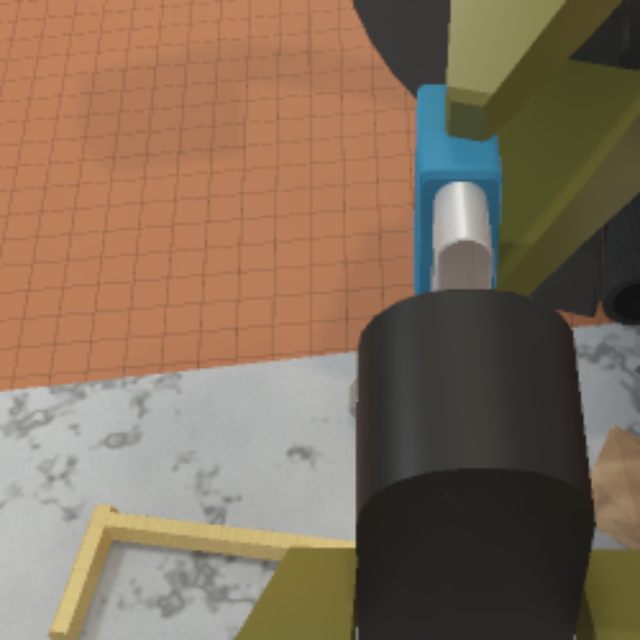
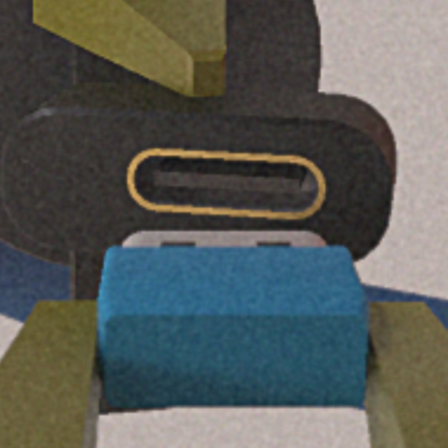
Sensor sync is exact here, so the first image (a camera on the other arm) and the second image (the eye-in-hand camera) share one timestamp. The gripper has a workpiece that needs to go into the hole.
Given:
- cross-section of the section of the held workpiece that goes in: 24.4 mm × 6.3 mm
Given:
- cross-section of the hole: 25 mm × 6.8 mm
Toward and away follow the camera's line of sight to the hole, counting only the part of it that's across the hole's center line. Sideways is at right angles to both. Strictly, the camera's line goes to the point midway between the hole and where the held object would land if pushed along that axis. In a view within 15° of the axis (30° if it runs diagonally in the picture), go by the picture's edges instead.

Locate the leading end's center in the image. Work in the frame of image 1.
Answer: (462,321)
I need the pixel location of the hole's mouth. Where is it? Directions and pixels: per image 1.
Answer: (448,477)
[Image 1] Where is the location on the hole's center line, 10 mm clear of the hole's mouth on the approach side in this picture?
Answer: (445,397)
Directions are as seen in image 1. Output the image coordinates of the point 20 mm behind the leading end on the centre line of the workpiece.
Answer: (454,216)
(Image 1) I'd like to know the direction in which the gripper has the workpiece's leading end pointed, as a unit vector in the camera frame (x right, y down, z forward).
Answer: [0.02, 0.57, -0.82]
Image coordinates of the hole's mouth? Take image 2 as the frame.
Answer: (225,183)
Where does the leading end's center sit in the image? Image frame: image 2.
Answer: (224,256)
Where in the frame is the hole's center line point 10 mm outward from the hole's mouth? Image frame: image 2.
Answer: (212,203)
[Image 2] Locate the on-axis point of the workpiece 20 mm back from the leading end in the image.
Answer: (230,317)
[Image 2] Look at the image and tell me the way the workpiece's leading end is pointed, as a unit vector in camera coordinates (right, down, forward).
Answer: [0.00, -0.10, 1.00]
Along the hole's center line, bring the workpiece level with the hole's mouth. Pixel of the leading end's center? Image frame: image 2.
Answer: (251,203)
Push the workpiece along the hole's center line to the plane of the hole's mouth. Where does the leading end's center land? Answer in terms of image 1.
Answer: (472,496)
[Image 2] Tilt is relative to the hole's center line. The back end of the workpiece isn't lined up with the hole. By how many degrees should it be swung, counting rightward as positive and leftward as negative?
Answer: -9°
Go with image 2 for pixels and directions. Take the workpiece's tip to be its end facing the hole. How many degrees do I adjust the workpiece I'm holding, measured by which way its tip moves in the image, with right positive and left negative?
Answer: 9°
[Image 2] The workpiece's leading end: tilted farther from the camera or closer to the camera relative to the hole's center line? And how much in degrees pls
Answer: 5° farther
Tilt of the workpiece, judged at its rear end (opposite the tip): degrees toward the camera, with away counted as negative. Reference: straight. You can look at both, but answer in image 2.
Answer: 5°
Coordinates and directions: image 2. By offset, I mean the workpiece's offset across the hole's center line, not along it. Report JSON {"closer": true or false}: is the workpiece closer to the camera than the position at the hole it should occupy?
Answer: {"closer": false}
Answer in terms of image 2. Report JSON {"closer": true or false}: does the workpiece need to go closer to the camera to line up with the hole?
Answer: {"closer": true}
